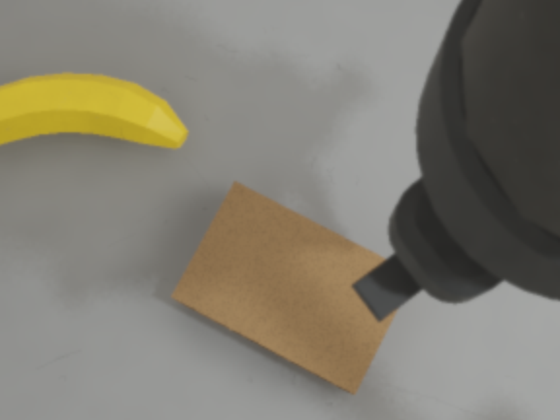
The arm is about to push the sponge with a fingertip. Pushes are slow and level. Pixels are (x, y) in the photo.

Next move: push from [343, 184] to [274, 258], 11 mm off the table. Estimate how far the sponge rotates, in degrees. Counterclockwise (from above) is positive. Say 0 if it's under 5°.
23
